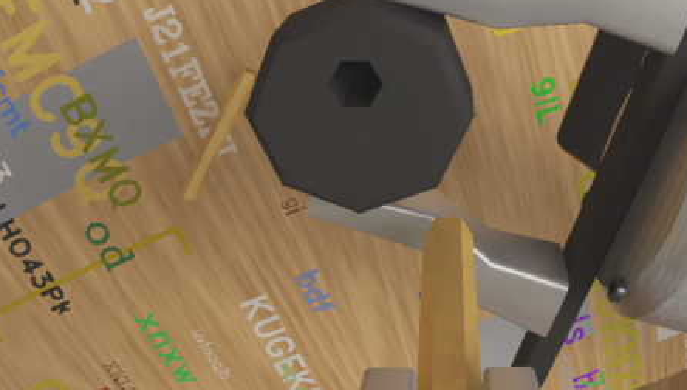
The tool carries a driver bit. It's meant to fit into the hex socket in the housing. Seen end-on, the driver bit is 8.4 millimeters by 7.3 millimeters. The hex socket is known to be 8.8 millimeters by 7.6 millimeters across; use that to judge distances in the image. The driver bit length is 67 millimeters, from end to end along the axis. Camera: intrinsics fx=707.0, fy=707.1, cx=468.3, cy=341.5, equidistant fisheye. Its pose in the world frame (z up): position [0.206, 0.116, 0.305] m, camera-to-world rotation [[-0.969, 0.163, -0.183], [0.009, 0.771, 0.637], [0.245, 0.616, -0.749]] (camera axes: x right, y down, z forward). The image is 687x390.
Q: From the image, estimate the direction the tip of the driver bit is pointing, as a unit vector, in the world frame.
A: [-0.22, 0.00, -0.98]

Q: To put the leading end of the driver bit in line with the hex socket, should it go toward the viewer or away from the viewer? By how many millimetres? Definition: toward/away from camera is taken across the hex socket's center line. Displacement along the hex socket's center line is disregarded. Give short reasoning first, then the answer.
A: Tip at (448, 234), hex socket at (355, 84)
Gap along the axis ≈ 0.2 mm
Pushed straight in, it lands at (448, 233)
Its miss has a component of 138.2 px away from the viewer
Scale that way ≈ 5.52 px/mm
Offset = 138.2 / 5.52 = 25.0 mm
Answer: Toward, 25.0 mm

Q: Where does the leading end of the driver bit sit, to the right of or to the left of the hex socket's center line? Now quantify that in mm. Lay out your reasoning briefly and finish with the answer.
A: Tip at (448, 234), hex socket at (355, 84)
Gap along the axis ≈ 0.2 mm
Pushed straight in, it lands at (448, 233)
Its miss has a component of 110.9 px to the right
Scale that way ≈ 6.14 px/mm
Offset = 110.9 / 6.14 = 18.1 mm
Answer: Right, 18.1 mm

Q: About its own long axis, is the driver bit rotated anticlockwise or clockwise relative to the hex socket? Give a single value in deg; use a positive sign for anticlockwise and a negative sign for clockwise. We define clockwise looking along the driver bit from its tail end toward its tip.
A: 3

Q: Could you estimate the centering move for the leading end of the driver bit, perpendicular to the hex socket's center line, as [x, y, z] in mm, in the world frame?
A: [13.4, -27.7, -3.0]

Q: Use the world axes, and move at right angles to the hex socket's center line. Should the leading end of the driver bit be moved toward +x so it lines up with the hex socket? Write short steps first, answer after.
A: Move to the right ≈ -18.1 mm, along [-0.96, 0.16, 0.22]
Move away from the viewer ≈ -25.0 mm, along [0.16, 0.99, -0.04]
x: -18.1 × -0.96 + -25.0 × 0.16 = 13.4 mm
Answer: Yes

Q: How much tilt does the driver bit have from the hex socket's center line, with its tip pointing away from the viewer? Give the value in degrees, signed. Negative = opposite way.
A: 0

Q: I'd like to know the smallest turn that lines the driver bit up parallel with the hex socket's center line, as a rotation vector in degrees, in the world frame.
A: [0, 0, 0]

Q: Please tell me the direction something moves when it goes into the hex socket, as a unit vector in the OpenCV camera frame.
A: [-0.03, -0.64, 0.77]

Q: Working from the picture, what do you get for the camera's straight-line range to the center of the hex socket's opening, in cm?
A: 11.2 cm

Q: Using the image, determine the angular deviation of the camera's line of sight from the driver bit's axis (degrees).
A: 31°

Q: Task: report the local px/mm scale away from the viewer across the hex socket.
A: 6.0

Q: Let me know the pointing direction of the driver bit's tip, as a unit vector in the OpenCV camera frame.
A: [-0.03, -0.64, 0.77]

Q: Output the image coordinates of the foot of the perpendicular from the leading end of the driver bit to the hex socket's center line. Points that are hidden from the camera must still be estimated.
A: (355, 84)

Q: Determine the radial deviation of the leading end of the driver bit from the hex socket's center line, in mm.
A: 30.9 mm
